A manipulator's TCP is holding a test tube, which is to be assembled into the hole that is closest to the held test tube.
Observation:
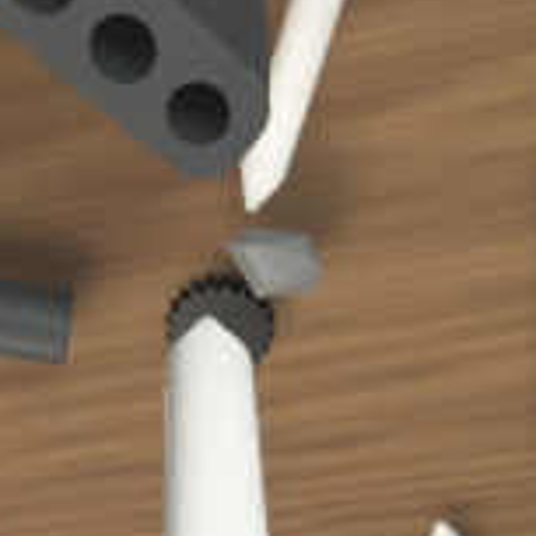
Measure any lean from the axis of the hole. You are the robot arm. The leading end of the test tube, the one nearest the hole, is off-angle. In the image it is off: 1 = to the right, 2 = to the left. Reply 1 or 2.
2

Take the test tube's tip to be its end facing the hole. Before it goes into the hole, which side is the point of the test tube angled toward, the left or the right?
It's angled toward the left.

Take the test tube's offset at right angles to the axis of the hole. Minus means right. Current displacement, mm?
-3.7 mm

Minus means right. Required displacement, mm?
3.7 mm

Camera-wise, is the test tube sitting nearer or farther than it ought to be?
nearer

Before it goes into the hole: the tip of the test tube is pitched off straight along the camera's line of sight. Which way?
Away from the lens
